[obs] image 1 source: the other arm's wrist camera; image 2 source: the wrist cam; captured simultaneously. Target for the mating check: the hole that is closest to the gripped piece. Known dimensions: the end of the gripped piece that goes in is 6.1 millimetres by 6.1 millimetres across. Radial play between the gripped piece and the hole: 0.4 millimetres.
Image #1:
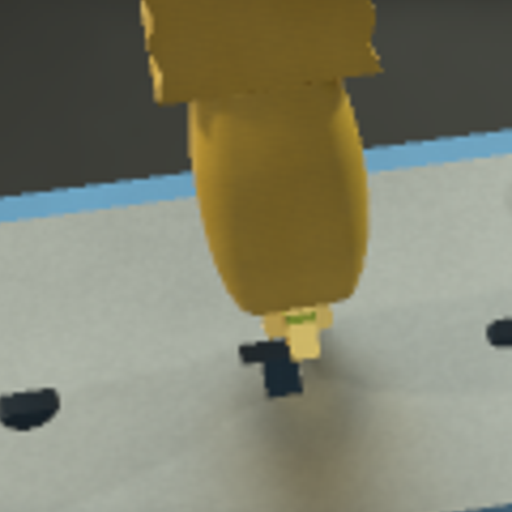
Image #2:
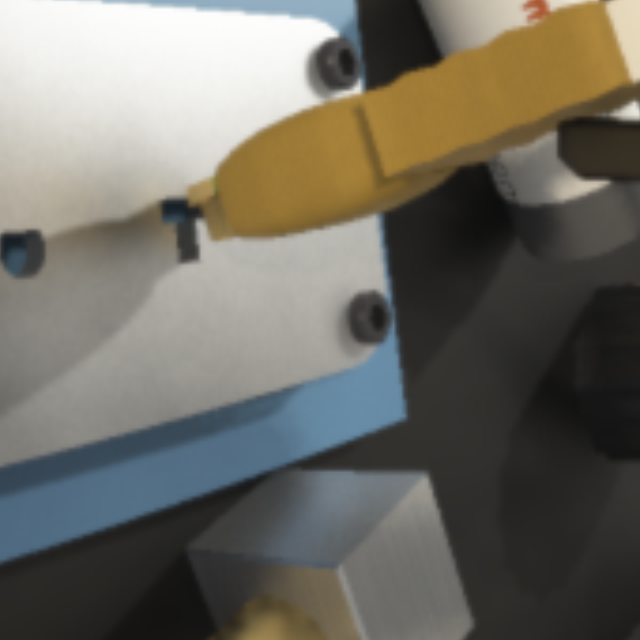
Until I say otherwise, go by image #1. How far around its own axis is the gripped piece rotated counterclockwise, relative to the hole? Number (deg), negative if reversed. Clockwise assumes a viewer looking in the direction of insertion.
2
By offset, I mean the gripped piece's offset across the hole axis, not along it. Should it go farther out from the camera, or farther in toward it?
Farther in toward the camera, 1.4 mm.
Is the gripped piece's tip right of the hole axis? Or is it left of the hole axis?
right
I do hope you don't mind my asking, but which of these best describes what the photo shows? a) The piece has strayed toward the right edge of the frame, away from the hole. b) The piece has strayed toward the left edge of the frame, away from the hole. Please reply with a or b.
a
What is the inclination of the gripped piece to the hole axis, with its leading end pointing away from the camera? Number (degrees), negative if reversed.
-11
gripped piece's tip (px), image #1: (301, 340)
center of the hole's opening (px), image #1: (280, 367)
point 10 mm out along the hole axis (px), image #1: (270, 290)
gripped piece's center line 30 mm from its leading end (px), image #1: (261, 44)
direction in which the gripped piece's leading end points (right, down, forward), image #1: [0.03, 0.80, 0.59]
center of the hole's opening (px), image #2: (186, 230)
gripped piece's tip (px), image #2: (210, 214)
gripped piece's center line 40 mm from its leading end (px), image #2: (537, 84)
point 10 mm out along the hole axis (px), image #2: (260, 222)
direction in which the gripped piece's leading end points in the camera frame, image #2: [-0.77, 0.35, 0.53]
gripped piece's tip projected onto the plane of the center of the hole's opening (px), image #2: (198, 215)
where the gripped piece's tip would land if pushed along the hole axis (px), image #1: (303, 352)
